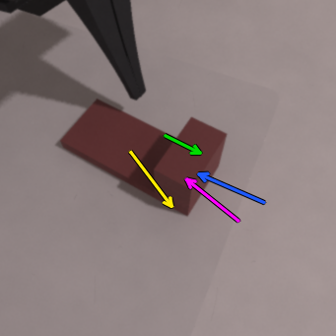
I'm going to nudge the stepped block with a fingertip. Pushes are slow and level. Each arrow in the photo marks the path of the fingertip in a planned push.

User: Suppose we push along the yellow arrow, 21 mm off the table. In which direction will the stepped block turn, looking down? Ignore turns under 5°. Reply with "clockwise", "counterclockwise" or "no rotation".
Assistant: counterclockwise
